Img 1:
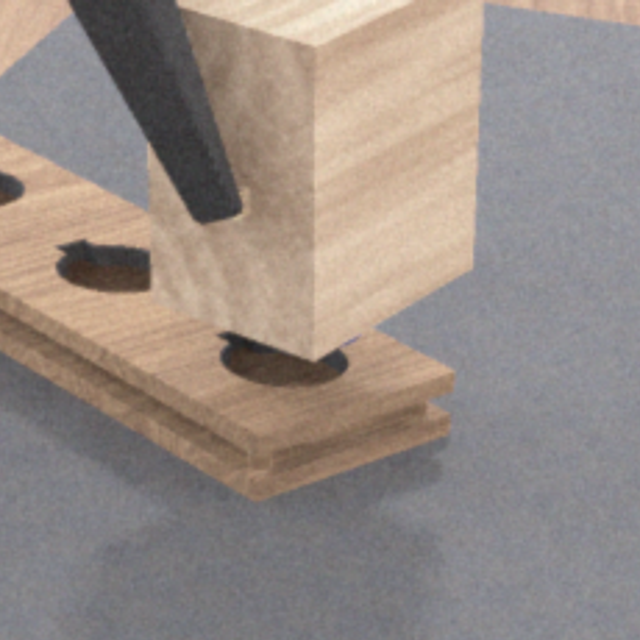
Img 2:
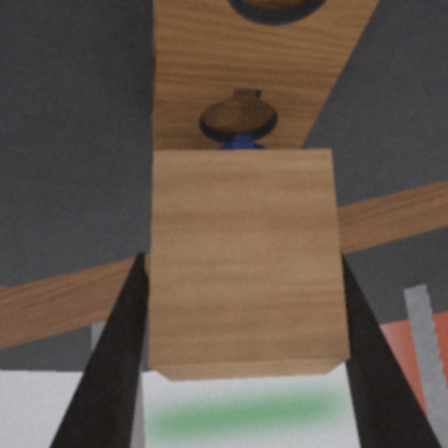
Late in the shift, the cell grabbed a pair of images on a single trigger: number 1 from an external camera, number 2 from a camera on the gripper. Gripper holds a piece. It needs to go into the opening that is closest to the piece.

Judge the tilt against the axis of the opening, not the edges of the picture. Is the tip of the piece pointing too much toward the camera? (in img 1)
No
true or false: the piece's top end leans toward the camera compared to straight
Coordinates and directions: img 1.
true
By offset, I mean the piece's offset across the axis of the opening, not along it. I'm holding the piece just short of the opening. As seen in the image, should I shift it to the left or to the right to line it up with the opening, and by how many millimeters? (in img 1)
To the left, 6.0 mm
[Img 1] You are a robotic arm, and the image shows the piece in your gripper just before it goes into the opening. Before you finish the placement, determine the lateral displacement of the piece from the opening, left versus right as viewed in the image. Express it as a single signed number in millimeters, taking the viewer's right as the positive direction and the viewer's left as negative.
+6.0 mm
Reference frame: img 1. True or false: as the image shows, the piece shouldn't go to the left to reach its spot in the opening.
False
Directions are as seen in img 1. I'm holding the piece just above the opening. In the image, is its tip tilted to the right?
Yes
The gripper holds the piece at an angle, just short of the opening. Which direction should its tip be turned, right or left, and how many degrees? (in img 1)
Left, 3.2 degrees
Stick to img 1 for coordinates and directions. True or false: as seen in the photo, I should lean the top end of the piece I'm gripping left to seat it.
False
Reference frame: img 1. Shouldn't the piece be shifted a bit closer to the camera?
No
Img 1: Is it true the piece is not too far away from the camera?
Yes
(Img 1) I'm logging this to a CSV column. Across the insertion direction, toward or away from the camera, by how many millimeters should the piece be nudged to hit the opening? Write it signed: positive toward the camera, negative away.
-3.8
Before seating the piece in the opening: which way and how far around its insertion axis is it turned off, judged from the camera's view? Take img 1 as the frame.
counterclockwise 10.7°
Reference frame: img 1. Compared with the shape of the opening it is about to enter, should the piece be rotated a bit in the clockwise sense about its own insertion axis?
Yes
